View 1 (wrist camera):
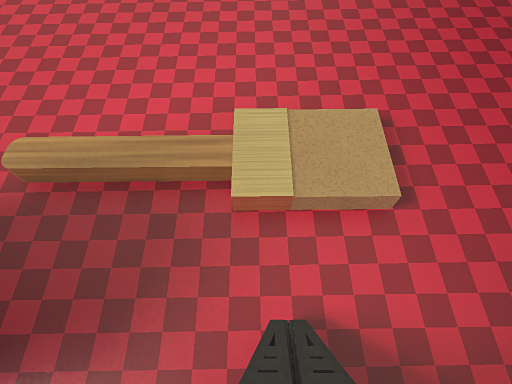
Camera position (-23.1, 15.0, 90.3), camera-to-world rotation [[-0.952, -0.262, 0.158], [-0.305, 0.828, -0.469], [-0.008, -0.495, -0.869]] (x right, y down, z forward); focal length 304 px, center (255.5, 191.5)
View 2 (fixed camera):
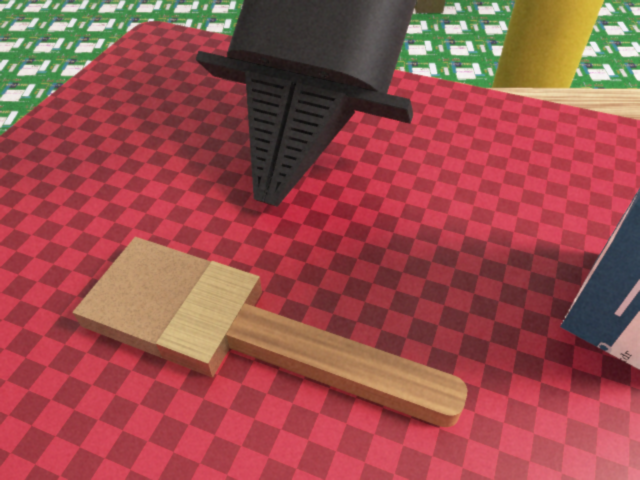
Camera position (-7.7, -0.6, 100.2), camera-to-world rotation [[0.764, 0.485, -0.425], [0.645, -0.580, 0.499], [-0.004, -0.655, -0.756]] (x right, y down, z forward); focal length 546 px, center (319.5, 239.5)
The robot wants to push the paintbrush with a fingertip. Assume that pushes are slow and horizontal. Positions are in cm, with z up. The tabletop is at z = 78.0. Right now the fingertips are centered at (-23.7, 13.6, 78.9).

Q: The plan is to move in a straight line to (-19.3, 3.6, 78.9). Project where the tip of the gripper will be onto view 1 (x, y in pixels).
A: (254, 101)

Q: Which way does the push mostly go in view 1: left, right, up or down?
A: up

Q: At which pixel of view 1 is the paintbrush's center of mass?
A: (237, 157)

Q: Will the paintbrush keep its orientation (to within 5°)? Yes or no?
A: No
